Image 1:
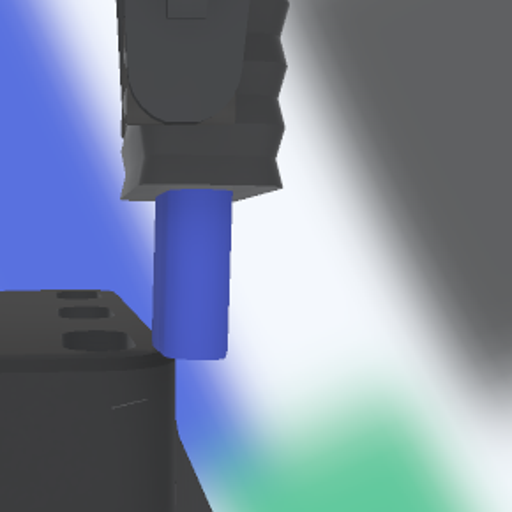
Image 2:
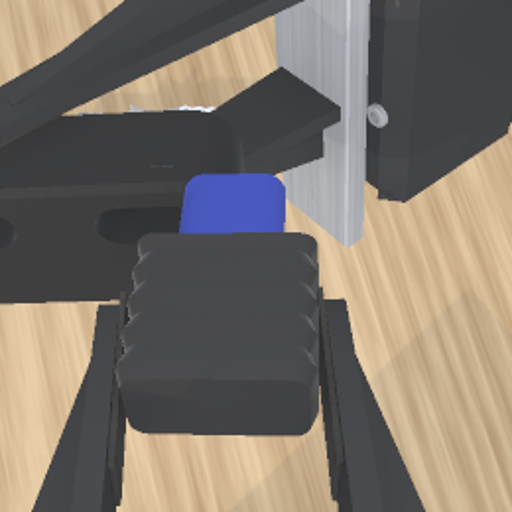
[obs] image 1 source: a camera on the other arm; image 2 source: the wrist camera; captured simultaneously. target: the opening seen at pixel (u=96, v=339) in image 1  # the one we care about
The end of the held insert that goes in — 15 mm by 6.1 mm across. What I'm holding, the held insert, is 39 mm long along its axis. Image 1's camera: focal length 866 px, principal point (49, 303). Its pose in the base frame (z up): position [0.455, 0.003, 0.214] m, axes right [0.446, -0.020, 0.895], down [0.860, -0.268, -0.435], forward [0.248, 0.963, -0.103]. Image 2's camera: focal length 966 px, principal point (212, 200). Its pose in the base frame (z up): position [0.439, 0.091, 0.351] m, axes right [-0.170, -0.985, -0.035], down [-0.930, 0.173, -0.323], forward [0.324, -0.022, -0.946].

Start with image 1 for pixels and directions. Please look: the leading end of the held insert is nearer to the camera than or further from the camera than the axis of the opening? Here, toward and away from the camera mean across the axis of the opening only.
nearer

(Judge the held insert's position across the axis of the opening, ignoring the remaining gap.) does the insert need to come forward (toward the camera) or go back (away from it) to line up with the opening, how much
back, 13.2 mm

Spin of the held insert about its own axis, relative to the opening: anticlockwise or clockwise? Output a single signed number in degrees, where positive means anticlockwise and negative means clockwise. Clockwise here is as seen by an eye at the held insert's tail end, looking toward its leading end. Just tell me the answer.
-0.3

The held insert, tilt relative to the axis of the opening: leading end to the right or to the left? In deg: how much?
left, 1.8 degrees

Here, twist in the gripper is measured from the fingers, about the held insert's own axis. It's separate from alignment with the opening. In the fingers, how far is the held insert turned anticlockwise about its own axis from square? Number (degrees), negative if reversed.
3.6

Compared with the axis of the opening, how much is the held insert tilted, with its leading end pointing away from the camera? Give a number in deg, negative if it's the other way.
-2.4

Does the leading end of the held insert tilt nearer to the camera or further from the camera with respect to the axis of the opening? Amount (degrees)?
nearer, 2.4 degrees

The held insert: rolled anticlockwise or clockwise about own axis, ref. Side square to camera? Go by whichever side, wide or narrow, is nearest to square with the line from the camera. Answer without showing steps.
anticlockwise
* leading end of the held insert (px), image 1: (187, 351)
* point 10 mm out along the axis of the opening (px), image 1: (95, 253)
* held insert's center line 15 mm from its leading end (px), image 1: (191, 199)
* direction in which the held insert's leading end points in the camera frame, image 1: [-0.02, 1.00, 0.06]
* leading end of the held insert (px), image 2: (235, 188)
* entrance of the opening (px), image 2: (149, 225)
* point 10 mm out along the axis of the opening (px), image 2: (144, 274)
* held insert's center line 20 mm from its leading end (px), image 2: (226, 289)
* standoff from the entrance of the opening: 0.7 mm
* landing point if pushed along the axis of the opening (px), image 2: (235, 184)
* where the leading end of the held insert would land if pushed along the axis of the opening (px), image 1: (187, 358)
